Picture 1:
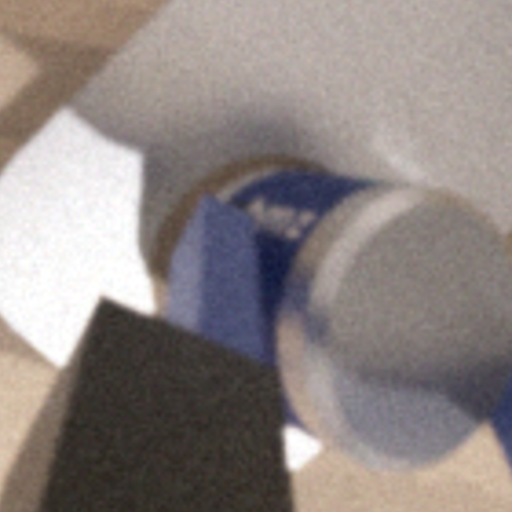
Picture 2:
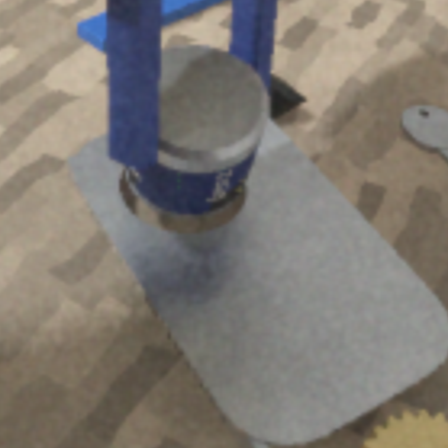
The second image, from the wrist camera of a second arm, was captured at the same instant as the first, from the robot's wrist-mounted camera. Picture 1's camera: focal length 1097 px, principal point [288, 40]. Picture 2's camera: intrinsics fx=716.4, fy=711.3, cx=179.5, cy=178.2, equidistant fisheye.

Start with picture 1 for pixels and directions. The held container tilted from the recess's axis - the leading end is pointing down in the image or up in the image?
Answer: down
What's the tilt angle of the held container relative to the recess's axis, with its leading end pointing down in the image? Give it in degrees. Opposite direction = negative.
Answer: +6
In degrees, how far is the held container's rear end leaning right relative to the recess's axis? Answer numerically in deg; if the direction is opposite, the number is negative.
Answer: +16
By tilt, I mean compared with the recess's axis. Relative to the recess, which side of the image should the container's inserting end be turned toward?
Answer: Right
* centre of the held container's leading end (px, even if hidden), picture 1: [270, 284]
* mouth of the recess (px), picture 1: [266, 271]
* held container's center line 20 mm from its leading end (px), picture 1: [348, 307]
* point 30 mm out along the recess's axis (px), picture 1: [328, 336]
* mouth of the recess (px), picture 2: [183, 185]
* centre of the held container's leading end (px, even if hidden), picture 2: [186, 167]
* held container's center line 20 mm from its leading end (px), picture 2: [192, 131]
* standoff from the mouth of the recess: 6.4 mm
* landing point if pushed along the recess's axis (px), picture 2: [184, 182]
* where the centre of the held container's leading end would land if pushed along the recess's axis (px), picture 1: [259, 271]
